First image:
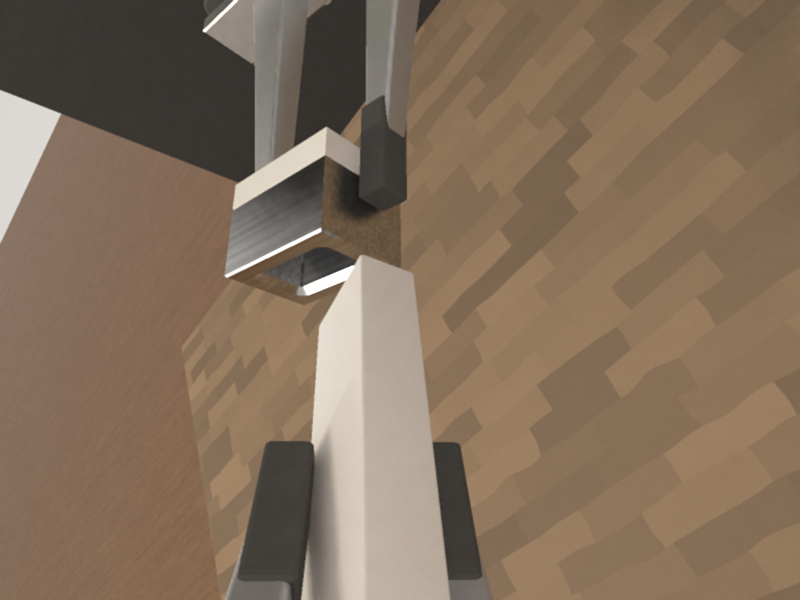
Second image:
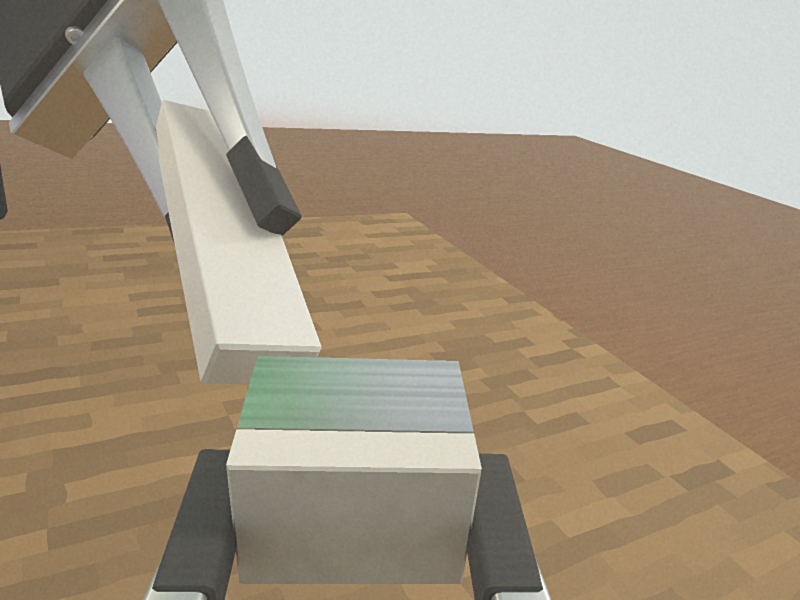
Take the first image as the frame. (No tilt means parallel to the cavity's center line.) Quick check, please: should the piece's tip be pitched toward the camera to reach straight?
Yes
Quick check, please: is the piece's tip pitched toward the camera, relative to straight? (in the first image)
No
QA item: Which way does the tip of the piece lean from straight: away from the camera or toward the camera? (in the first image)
The tip leans 26° away from the camera.
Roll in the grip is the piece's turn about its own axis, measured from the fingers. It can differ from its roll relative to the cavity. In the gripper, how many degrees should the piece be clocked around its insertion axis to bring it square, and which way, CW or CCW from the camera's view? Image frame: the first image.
24° CCW
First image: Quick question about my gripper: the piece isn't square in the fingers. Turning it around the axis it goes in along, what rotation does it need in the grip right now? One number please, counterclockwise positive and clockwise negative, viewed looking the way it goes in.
24°
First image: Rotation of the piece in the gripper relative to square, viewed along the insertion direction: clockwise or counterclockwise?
Clockwise
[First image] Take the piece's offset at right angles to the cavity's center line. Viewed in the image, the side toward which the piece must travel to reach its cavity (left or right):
Left
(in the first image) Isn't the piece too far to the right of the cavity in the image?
Yes
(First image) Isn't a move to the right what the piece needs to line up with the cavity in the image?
No
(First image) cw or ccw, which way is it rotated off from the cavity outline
ccw
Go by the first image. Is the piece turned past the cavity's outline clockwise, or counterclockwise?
counterclockwise
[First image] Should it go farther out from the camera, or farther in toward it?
Farther out from the camera, 13.2 mm.
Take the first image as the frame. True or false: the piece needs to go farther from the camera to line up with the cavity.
True
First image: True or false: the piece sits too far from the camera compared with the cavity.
False
